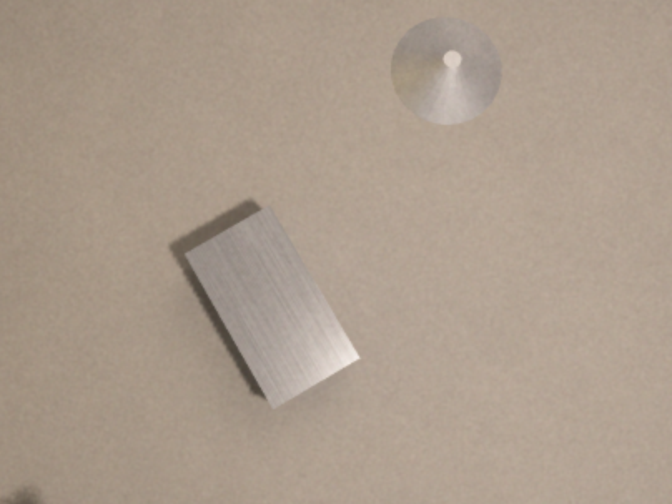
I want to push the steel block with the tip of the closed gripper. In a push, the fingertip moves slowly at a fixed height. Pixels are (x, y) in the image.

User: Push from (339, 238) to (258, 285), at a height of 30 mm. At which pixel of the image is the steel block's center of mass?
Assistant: (272, 307)

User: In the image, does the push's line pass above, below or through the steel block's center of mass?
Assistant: Above it

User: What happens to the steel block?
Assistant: It slides, and turns counterclockwise by about 15° (seen from above).
